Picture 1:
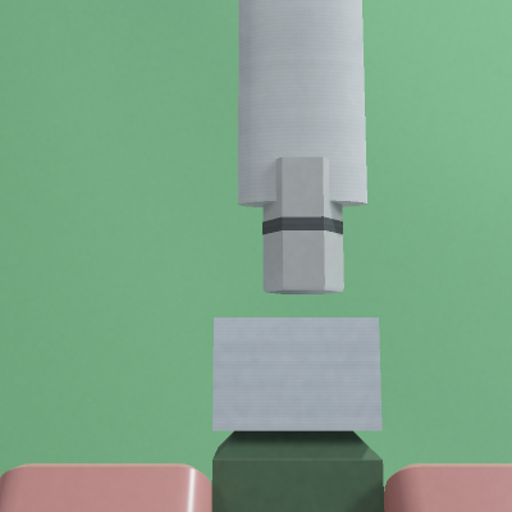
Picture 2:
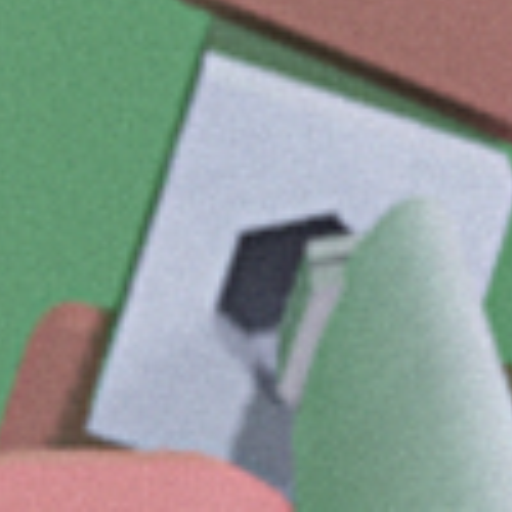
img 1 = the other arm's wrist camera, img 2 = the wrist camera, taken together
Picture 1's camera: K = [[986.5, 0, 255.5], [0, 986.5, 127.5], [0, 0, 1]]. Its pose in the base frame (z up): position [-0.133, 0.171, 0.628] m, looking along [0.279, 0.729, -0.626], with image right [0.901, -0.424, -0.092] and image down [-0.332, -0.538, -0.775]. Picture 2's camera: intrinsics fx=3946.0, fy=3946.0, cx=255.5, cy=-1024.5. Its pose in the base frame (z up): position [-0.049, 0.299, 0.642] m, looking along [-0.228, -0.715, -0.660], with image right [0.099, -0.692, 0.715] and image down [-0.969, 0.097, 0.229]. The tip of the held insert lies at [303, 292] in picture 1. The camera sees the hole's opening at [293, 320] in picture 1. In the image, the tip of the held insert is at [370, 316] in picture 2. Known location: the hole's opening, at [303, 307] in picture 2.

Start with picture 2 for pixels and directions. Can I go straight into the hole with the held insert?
No. Move the held insert 2.0 mm to the left. Then push it straight in.
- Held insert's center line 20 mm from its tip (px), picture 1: [300, 24]
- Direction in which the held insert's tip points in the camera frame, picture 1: [0.00, 0.97, -0.23]
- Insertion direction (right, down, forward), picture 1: [0.00, 0.97, -0.23]
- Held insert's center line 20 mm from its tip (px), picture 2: [391, 448]
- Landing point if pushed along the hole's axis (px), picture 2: [369, 306]
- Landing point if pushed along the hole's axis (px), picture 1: [303, 319]
